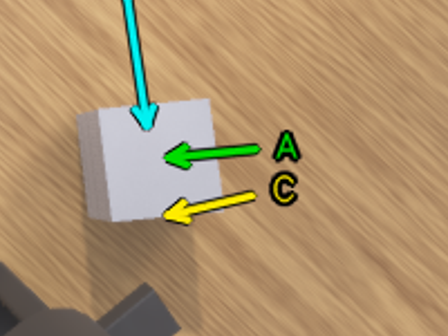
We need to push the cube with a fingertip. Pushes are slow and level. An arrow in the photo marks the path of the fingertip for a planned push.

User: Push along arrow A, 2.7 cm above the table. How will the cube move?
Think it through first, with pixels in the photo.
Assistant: The push goes from (256, 149) to (168, 157).
In the photo, it goes mostly left.
The center of mass is at (146, 160). Projected to the push's height, it's at (152, 160).
The push's line passes through the center of mass.
Pushing left, through the center of mass, slides it with almost no turn.
Answer: It slides along with almost no turn.
